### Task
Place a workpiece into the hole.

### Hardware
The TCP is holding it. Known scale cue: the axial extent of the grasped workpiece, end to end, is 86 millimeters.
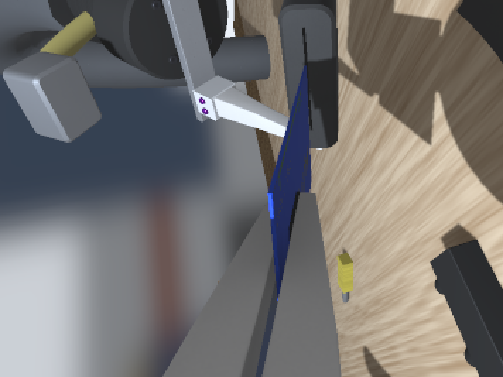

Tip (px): (308,125)
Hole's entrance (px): (307,83)
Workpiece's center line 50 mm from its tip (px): (296,196)
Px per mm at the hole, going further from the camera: 1.9
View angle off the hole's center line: 36°
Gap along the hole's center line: 11.6 mm
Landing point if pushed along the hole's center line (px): (309,108)
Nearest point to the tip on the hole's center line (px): (305,100)

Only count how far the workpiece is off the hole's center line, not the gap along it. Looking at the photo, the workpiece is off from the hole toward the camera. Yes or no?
No

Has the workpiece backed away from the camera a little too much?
Yes

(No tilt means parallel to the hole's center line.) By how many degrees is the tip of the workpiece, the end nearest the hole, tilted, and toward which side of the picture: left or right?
2° to the right

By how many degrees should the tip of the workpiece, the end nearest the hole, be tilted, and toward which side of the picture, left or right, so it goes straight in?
2° to the left

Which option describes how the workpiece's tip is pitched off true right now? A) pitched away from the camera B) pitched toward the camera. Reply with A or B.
A

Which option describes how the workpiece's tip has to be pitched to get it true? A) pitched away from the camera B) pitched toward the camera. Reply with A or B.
B

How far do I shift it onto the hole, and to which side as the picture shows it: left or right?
2.1 mm to the left
